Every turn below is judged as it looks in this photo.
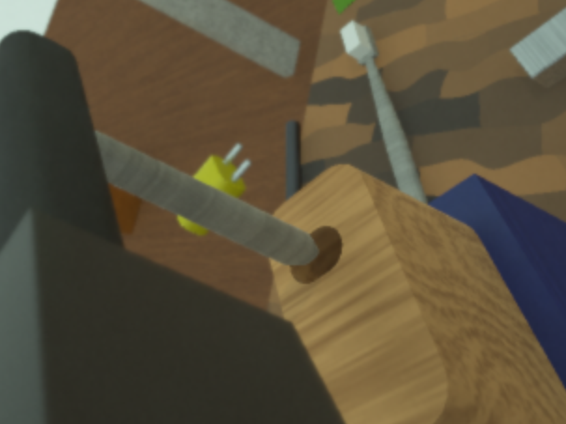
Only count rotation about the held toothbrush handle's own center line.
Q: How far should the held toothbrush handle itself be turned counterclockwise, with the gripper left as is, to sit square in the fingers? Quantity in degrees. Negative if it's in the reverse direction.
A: 13.7
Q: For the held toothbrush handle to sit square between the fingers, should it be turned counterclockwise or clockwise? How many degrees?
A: counterclockwise, 13.7°
